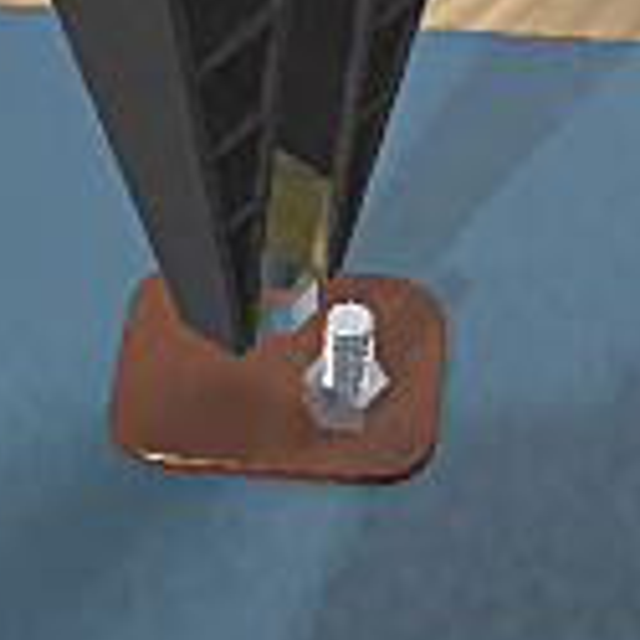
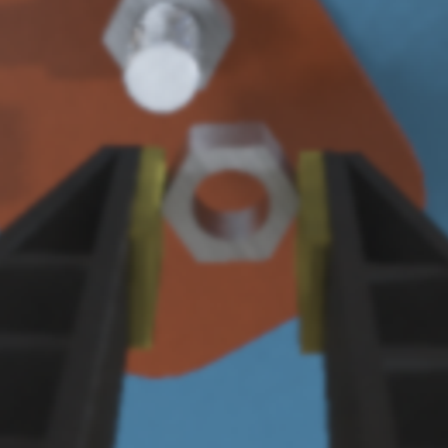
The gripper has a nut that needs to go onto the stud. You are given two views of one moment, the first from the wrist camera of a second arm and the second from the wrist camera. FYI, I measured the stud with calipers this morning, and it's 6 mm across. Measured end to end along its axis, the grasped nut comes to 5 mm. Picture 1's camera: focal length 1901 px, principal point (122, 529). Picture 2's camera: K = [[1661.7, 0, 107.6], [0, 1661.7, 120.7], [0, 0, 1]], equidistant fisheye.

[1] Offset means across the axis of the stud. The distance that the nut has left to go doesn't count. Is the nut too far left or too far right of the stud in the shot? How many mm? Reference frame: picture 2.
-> Right, 6.1 mm
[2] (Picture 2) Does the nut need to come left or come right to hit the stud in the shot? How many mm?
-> Left, 6.1 mm
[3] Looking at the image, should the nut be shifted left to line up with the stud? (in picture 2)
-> Yes
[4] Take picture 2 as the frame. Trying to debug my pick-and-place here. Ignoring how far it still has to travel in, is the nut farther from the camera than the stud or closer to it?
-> Farther
